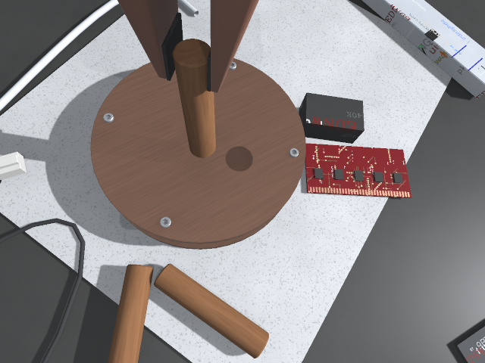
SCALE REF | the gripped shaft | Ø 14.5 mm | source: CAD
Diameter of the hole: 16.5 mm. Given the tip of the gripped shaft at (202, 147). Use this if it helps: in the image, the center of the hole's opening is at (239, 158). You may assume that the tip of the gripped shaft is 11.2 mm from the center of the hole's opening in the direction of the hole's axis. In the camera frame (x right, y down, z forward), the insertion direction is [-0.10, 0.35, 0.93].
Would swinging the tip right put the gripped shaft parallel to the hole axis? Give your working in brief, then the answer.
Tip at (202, 147)
50 mm back along its center line: (195, 83)
If it were straight, that would be at (201, 92)
The difference has a component of 6.5 px left
At about 2.45 px/mm, that's 6.5 / 2.45 = 2.7 mm
Its upper end leans asin(2.7 / 50) = 3° that way, so its tip points right
Final answer: no

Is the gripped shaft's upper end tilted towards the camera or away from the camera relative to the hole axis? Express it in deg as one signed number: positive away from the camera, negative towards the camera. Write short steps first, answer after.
If it were straight, the gripped shaft would be seen about 27° from end-on
It's seen about 32° from end-on
Its upper end leans 32 - 27 = 5° away from the camera, so its tip points towards the camera
Final answer: +5
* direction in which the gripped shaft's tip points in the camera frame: [-0.06, 0.43, 0.90]
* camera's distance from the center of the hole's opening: 19.0 cm
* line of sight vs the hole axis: 25°
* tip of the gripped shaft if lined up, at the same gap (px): (241, 150)
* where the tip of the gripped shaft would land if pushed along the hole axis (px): (203, 155)
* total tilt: 5°
